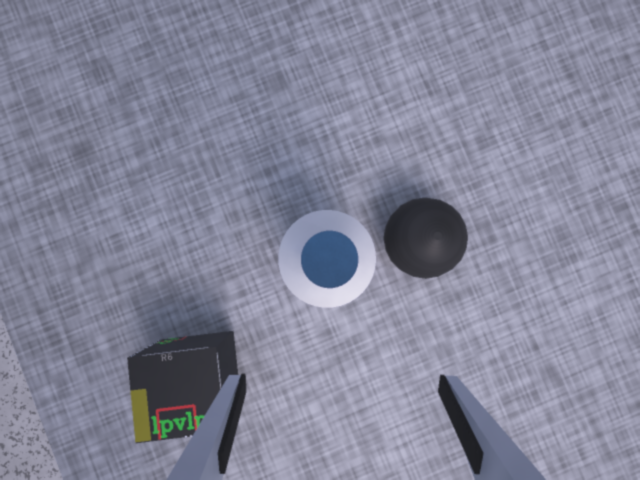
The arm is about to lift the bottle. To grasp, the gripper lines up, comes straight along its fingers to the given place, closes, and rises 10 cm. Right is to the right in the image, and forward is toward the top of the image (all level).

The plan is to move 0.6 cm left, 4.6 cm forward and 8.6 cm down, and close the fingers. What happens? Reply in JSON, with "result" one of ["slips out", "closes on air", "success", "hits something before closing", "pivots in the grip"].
{"result": "success"}
